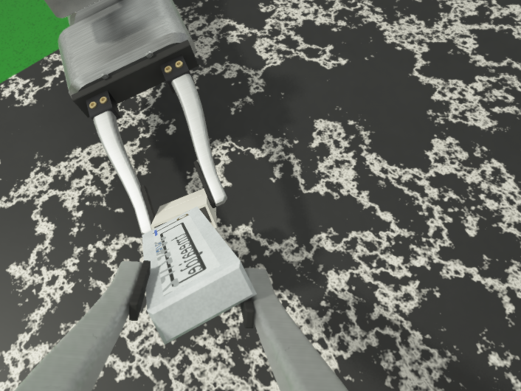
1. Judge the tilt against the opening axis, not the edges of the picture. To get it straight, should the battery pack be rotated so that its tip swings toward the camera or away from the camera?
Toward the camera

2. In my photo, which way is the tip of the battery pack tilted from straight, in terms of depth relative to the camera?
Away from the camera

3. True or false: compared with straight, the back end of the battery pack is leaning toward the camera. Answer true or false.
true

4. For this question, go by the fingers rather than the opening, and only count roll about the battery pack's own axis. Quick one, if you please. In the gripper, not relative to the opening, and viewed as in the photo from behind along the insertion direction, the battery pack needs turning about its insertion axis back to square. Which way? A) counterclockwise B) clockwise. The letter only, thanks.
B

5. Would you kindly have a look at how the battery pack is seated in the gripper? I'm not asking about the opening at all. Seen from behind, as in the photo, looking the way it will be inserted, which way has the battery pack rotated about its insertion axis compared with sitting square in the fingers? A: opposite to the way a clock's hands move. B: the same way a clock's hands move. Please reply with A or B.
A

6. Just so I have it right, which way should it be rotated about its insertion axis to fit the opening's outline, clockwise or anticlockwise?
Clockwise

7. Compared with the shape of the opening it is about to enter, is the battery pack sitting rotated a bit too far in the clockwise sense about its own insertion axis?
No

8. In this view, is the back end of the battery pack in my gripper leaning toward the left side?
No

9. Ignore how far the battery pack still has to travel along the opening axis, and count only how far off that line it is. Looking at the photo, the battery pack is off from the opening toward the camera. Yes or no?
Yes

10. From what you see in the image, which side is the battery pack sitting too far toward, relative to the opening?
The left
